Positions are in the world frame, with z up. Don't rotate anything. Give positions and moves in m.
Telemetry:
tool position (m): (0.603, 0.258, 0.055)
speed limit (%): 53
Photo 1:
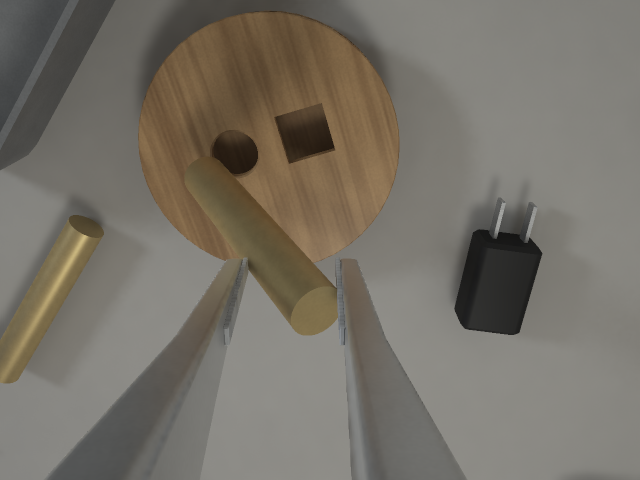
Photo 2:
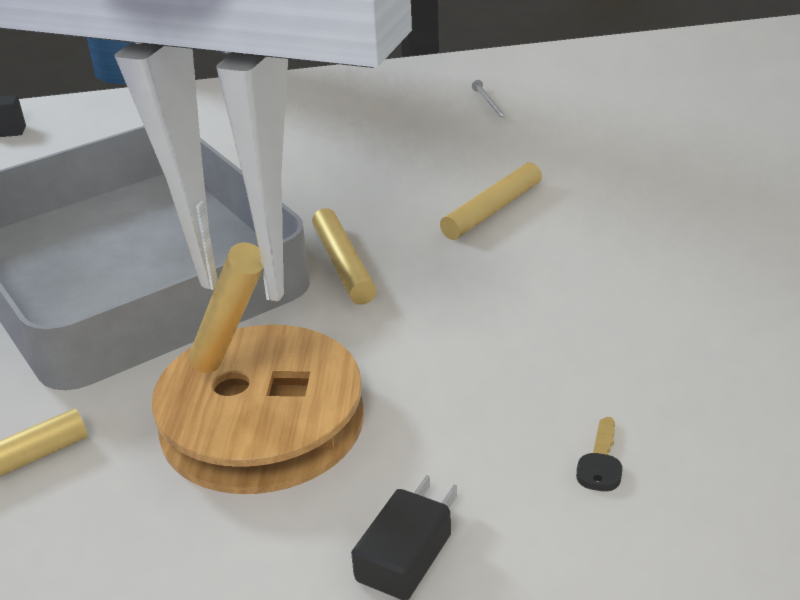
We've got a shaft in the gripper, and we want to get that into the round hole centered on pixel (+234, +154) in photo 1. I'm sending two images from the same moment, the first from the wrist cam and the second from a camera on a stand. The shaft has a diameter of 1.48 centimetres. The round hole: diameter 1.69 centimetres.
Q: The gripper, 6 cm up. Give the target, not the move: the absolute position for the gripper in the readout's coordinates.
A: (0.603, 0.258, 0.115)
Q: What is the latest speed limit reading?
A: 53%
